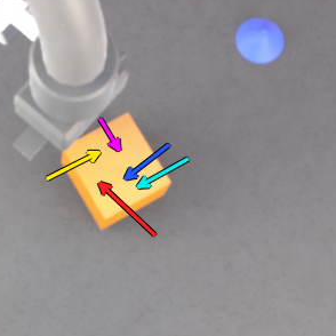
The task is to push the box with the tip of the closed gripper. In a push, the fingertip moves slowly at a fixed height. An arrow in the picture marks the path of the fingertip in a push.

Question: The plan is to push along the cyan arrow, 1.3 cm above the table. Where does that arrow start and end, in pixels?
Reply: From [187, 159] to [138, 186]

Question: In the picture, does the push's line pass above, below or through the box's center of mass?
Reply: Below it

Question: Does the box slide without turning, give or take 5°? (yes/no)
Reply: no
